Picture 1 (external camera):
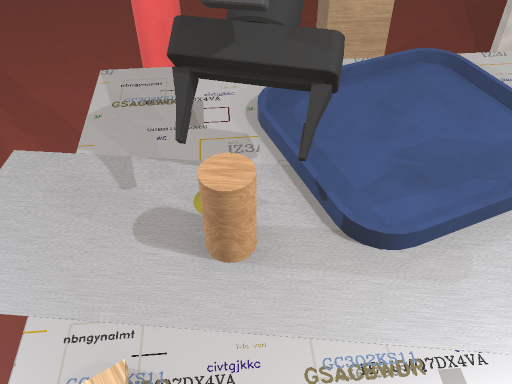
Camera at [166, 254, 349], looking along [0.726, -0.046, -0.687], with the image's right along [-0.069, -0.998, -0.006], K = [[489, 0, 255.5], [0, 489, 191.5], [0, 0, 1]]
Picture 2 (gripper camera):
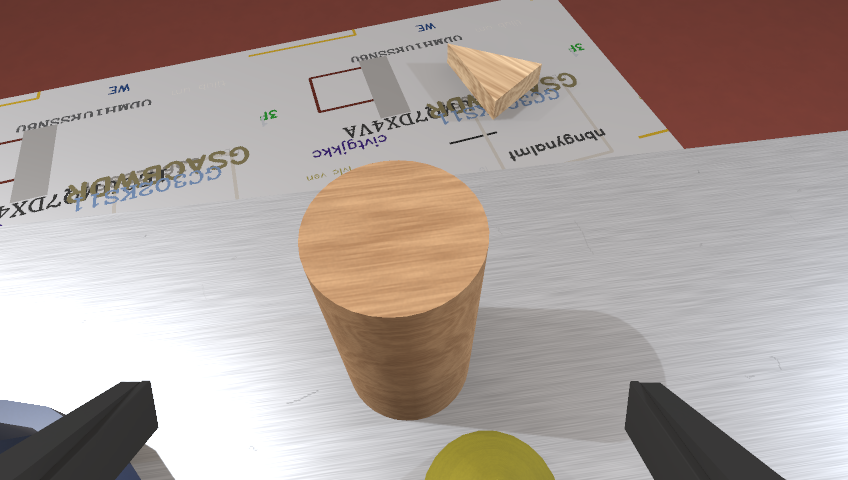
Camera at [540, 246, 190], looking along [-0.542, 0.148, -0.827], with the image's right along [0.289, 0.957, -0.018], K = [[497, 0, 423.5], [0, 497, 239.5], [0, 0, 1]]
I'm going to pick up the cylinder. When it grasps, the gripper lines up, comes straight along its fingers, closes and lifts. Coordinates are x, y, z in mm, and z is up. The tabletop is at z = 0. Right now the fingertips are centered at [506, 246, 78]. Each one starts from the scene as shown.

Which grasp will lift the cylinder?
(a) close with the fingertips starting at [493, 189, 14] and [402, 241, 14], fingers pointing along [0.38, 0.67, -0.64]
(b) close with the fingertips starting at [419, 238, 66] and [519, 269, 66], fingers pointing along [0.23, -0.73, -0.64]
(b)
